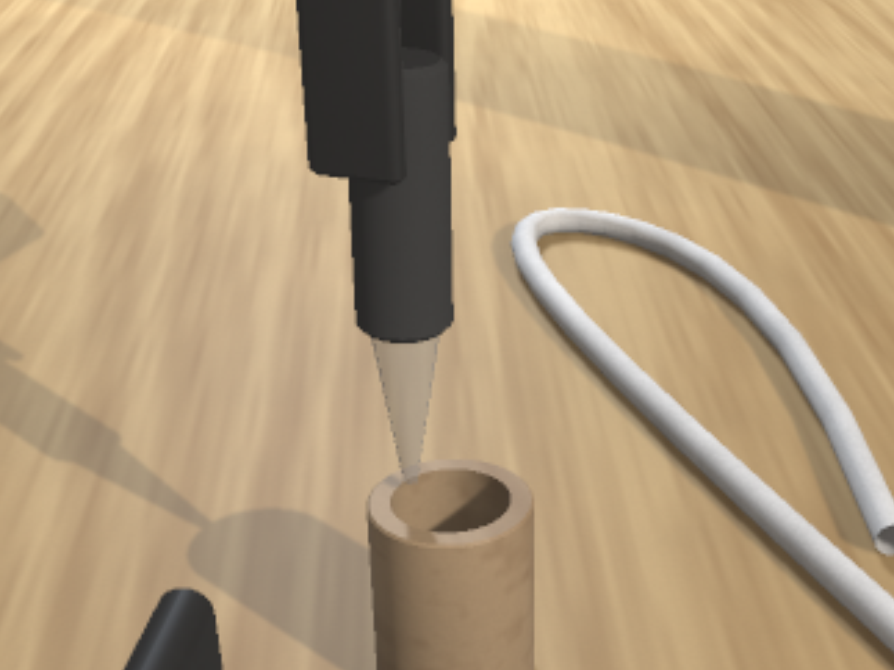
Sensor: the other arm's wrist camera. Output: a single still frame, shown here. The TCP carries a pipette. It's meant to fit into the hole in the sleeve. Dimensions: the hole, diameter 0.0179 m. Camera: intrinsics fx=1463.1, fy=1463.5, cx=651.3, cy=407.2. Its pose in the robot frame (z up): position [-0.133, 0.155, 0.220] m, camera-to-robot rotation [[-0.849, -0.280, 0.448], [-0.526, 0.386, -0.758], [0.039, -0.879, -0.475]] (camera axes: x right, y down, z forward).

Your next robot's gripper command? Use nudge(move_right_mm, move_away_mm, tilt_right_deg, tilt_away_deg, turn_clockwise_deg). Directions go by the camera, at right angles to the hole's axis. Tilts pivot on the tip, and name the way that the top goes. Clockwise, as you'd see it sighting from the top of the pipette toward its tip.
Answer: nudge(5.8, -2.9, 0, -1, 0)

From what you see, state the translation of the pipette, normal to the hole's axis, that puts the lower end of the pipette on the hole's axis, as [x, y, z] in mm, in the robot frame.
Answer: [-6.3, -1.6, 0.0]

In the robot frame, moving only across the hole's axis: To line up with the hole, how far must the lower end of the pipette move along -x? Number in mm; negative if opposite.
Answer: 6

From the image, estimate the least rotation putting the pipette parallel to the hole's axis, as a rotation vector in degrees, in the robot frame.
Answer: [-1, 0, 0]
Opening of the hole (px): (450, 499)
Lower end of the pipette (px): (410, 480)
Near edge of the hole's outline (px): (452, 532)
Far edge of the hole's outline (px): (448, 469)
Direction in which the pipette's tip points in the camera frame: [-0.04, 0.89, 0.45]
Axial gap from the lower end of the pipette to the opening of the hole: 2 mm
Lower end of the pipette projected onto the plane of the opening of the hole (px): (410, 491)
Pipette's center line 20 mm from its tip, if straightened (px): (404, 360)
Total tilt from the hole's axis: 1°
